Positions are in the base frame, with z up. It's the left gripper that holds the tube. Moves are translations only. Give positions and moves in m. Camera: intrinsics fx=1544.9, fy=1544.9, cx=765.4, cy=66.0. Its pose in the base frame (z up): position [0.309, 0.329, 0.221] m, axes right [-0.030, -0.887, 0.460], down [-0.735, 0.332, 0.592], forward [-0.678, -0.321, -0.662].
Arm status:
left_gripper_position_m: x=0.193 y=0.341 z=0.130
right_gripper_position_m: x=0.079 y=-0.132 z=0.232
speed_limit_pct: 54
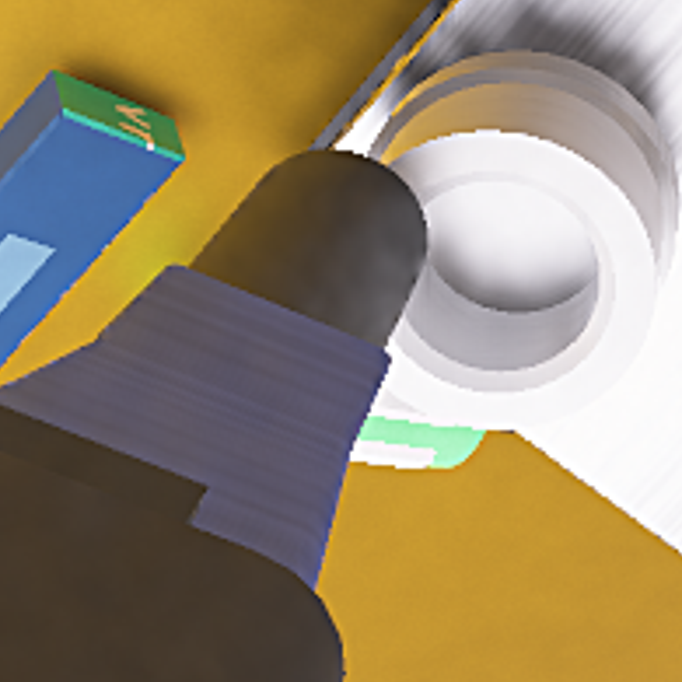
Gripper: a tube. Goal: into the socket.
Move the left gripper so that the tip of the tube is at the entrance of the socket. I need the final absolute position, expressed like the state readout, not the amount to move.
x=0.185 y=0.326 z=0.140
